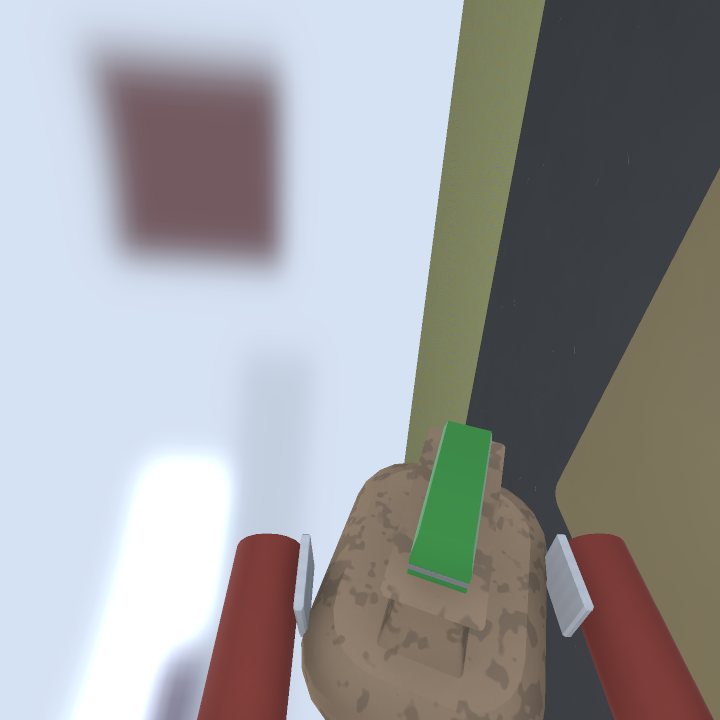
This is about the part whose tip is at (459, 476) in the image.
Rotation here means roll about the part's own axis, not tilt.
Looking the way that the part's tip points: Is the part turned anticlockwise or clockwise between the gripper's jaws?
Anticlockwise
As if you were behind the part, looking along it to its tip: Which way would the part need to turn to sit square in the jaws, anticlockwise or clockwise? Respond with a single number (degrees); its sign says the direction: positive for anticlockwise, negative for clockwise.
-19
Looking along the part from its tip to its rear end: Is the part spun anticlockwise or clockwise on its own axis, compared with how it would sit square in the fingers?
Clockwise
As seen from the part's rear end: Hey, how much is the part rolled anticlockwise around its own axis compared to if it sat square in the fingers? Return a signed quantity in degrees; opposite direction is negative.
+19
